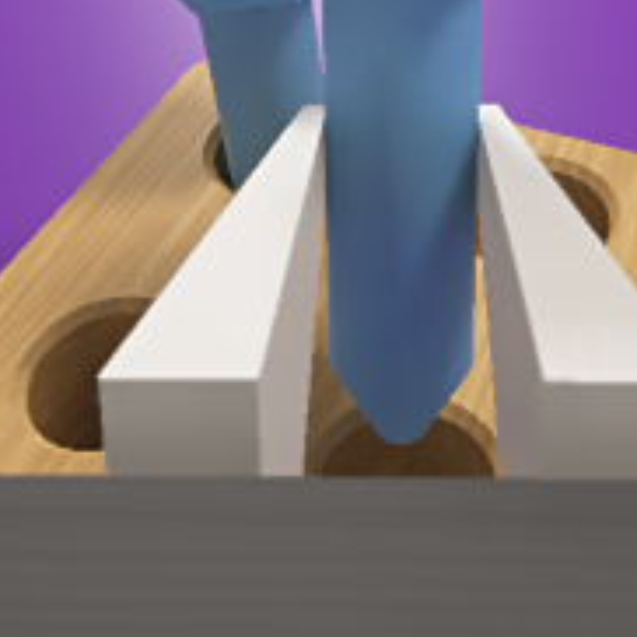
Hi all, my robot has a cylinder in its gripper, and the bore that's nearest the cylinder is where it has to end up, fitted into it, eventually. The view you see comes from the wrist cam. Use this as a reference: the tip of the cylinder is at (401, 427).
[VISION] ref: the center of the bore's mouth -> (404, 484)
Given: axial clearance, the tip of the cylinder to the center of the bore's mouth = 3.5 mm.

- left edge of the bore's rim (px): (313, 497)
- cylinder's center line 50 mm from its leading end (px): (401, 97)
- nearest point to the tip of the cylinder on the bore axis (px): (403, 468)
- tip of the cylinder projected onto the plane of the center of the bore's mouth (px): (403, 442)
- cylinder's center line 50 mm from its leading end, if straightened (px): (368, 159)
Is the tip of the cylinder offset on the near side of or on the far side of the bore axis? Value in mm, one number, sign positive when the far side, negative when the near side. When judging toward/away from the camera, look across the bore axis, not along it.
+6.4
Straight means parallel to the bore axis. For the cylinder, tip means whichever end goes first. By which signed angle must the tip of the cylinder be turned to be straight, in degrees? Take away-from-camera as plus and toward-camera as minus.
+15°
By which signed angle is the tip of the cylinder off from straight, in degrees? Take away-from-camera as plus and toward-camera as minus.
-15°
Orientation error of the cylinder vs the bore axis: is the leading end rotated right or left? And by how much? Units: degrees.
left, 6°
